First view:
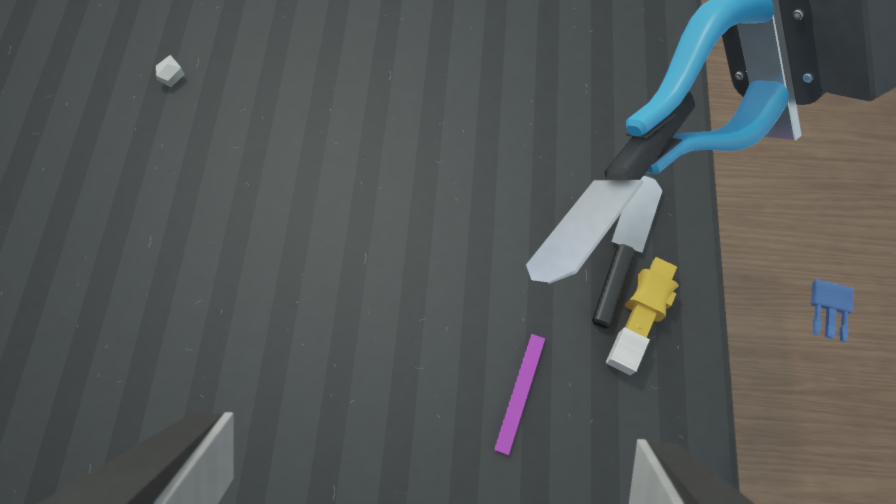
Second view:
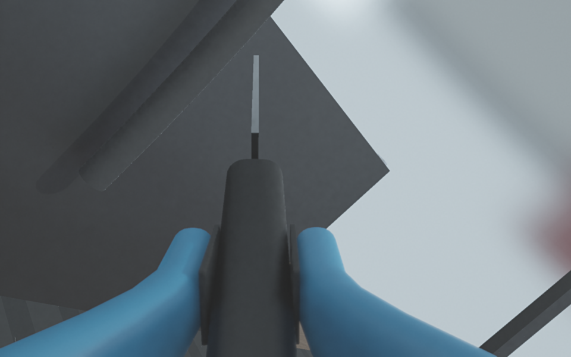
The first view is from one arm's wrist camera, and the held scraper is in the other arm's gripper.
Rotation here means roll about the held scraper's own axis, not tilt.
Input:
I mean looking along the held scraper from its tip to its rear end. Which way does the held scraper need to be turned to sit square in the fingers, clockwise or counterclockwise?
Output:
Clockwise
